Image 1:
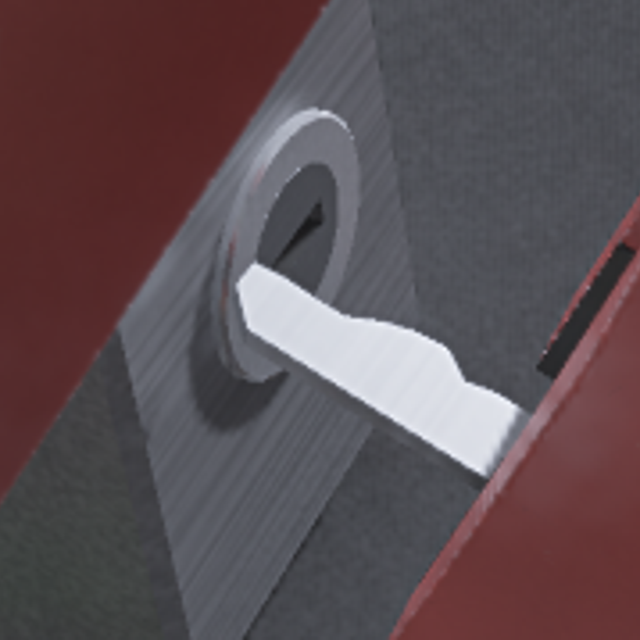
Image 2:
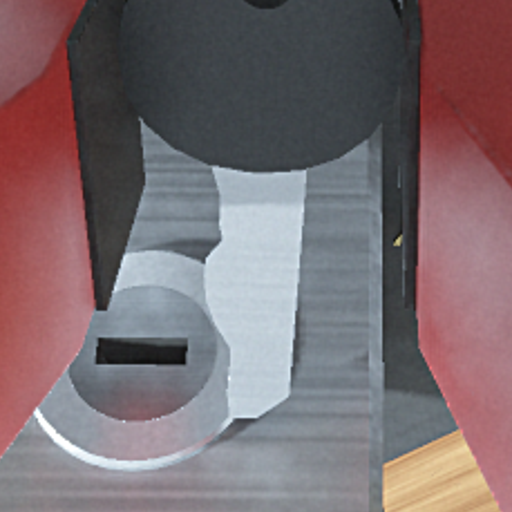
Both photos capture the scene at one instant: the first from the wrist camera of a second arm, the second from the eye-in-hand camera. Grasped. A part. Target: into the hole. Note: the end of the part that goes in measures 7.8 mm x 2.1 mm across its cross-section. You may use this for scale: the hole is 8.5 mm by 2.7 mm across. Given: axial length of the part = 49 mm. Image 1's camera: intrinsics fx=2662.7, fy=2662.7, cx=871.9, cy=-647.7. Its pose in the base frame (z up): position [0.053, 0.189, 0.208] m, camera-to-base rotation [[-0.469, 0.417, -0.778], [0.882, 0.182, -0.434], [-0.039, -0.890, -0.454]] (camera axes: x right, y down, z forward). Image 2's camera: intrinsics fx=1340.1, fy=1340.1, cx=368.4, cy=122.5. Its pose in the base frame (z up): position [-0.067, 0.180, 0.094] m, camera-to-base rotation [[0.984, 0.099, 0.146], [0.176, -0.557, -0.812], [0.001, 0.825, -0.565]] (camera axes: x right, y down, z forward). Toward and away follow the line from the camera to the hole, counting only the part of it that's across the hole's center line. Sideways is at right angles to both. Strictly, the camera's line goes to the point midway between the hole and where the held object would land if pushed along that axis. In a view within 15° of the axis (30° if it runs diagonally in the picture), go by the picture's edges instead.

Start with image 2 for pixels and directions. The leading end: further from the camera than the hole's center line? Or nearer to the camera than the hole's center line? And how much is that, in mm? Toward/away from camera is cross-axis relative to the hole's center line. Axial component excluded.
9 mm nearer
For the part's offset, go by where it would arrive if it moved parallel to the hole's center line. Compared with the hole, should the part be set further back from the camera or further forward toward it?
Further back
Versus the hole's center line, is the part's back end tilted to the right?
Yes
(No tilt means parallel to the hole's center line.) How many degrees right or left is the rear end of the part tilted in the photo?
9° right.
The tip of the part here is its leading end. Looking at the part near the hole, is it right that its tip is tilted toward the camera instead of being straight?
Yes
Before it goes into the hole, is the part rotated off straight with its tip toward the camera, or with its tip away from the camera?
It's rotated with its tip toward the camera.
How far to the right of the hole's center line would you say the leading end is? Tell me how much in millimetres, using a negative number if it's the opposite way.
+8
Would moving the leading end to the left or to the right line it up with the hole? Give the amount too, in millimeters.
8 mm left
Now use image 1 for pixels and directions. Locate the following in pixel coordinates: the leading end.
(243,281)
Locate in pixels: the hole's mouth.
(296,245)
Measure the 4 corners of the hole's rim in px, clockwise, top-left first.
(319,197), (323,221), (272,294), (268,270)
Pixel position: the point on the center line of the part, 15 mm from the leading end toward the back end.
(401,379)
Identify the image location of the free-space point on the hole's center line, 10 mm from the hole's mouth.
(402,272)
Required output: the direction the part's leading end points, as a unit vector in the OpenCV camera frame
[-0.87, -0.45, 0.19]
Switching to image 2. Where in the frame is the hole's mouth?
(141,351)
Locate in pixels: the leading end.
(243,409)
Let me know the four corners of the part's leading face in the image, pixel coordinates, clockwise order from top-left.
(231,399), (257,400), (256,418), (229,417)
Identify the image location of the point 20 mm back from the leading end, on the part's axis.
(252,238)
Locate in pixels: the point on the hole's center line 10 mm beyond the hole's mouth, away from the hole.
(128,302)
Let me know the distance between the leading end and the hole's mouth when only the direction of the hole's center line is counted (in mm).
2
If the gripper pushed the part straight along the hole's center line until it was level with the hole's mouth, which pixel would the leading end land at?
(244,417)
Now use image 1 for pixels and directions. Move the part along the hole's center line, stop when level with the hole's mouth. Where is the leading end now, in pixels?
(222,276)
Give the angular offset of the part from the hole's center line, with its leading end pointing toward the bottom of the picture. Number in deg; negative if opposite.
-16
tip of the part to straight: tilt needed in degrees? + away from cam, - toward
+14°
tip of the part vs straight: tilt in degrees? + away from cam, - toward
-14°
